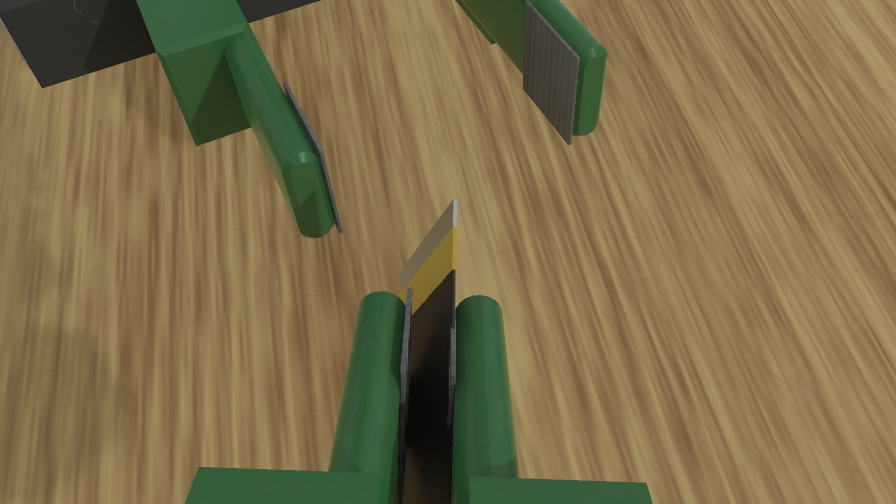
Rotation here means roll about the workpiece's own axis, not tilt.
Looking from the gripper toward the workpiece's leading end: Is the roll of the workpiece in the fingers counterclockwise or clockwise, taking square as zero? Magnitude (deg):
clockwise, 17°
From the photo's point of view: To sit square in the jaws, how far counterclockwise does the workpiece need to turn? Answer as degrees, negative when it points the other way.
+17
